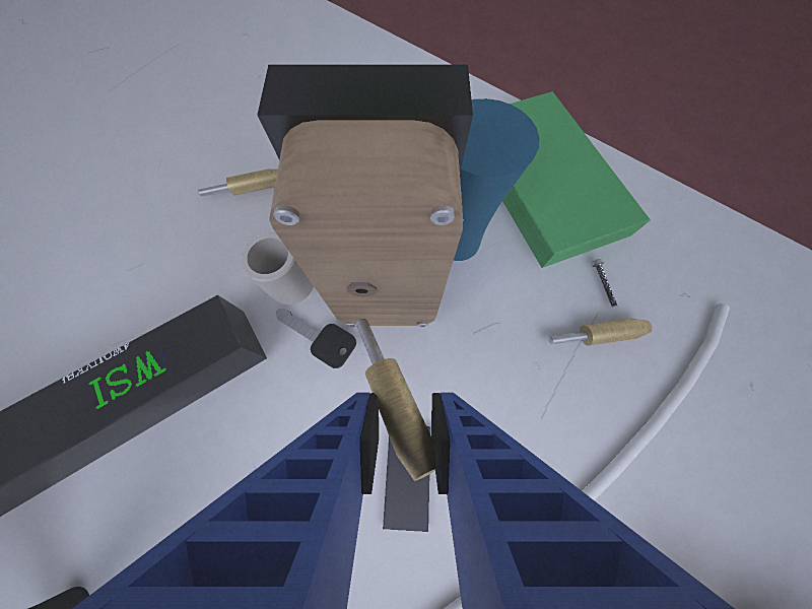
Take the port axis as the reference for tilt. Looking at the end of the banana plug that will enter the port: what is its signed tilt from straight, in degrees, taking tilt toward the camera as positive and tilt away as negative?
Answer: -19°
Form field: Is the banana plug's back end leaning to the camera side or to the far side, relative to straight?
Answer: The back end leans 19° to the camera side.
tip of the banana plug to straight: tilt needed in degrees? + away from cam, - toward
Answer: -19°
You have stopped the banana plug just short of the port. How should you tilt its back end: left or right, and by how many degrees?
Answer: Left, 21°
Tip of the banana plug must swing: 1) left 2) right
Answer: 2
